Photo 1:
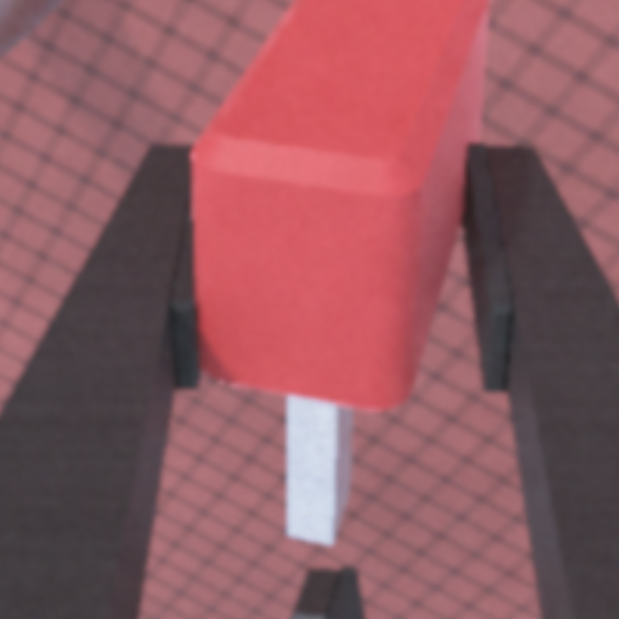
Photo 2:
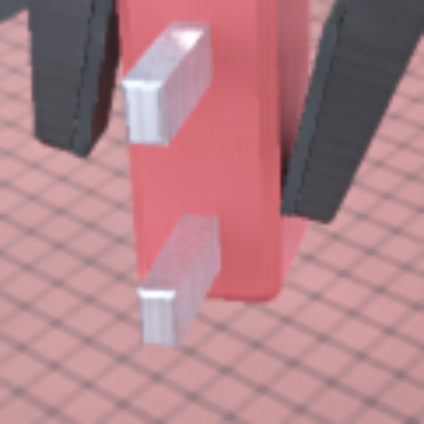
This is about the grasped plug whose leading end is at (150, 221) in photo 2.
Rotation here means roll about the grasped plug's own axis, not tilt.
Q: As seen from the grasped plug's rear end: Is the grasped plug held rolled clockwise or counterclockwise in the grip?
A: Clockwise

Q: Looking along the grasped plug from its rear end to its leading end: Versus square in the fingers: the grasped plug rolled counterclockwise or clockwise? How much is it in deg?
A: Clockwise, 14°

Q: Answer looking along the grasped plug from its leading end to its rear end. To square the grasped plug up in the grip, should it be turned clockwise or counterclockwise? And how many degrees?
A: Clockwise, 14°
